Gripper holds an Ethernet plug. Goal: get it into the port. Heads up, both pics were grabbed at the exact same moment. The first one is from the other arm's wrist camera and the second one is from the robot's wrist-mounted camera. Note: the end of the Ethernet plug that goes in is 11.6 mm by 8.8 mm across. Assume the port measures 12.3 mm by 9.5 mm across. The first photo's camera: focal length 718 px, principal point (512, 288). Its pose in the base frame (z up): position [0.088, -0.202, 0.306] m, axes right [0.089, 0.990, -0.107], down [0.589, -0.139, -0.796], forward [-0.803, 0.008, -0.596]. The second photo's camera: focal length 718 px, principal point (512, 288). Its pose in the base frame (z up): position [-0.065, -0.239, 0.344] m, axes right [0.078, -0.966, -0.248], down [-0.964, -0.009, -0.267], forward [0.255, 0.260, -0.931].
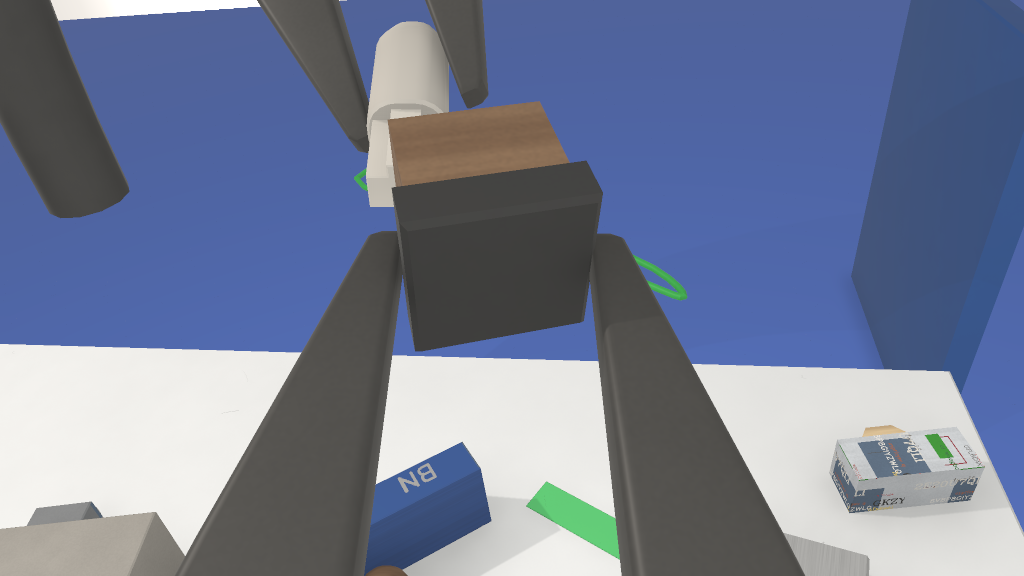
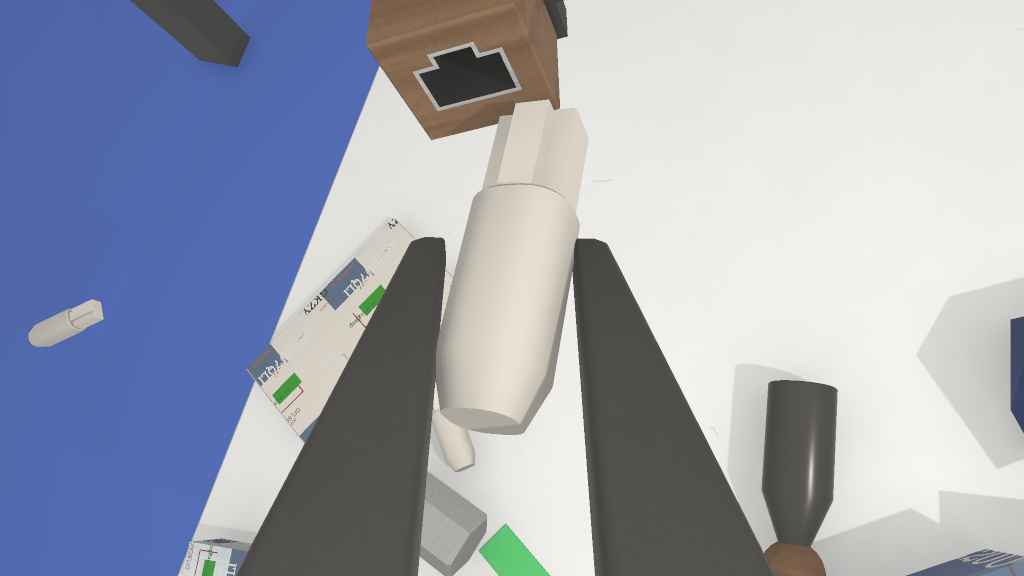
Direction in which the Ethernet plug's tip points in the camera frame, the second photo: [0.18, -0.88, 0.44]
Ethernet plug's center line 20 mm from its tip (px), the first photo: (409, 117)
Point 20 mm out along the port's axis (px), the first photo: (442, 96)
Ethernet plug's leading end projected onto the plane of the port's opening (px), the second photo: (543, 98)
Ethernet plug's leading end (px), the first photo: (404, 192)
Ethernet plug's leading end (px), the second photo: (544, 125)
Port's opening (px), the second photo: (468, 80)
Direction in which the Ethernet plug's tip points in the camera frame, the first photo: [0.05, 0.76, -0.65]
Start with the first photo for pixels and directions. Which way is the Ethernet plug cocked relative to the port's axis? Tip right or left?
Left
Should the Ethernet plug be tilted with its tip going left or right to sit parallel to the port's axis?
Right
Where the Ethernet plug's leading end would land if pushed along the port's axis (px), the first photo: (409, 213)
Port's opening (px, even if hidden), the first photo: (466, 168)
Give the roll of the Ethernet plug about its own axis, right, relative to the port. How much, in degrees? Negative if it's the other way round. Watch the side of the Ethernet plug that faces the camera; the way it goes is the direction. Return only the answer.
1
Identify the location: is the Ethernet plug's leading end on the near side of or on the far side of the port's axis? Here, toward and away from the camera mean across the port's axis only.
Far side
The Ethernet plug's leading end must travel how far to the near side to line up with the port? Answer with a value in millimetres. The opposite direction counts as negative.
6
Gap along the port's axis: 5 mm
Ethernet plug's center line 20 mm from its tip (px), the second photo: (520, 243)
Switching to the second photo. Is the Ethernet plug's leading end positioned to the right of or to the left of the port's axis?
Right
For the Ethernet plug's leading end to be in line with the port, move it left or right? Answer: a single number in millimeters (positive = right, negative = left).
-11
